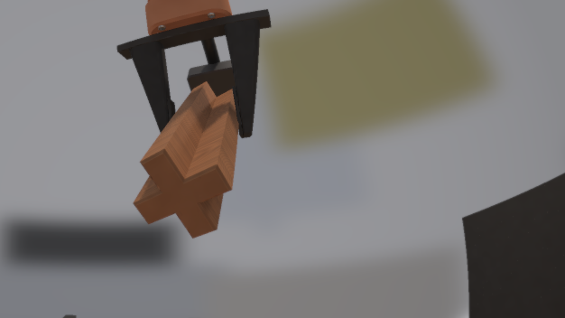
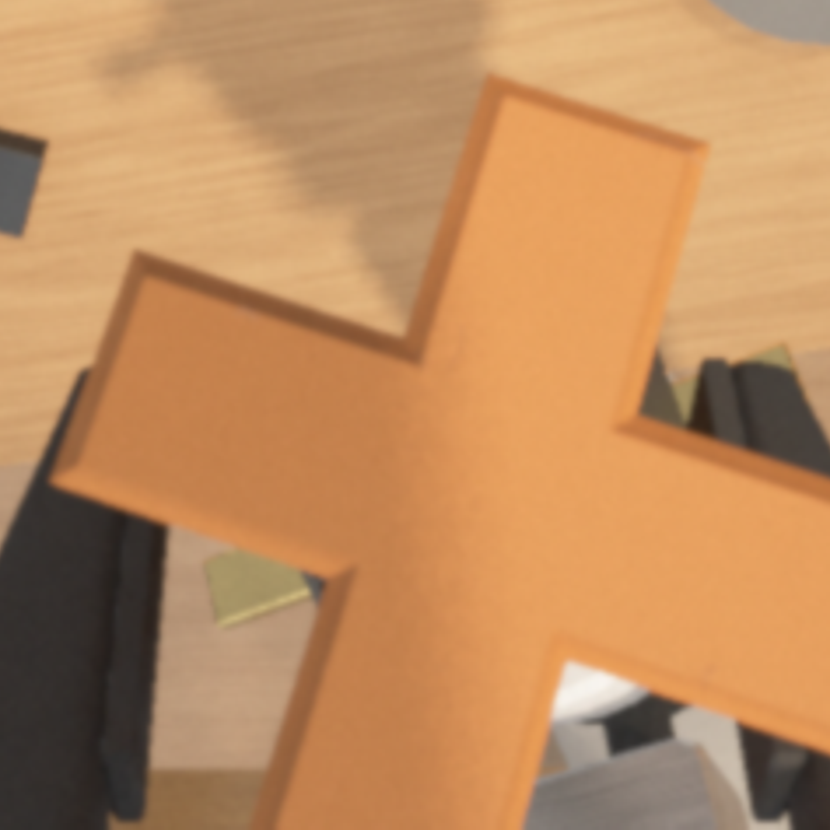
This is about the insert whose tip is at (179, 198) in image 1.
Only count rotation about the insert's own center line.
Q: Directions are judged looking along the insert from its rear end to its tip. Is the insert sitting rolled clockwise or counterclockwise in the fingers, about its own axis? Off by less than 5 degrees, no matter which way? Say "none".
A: Clockwise
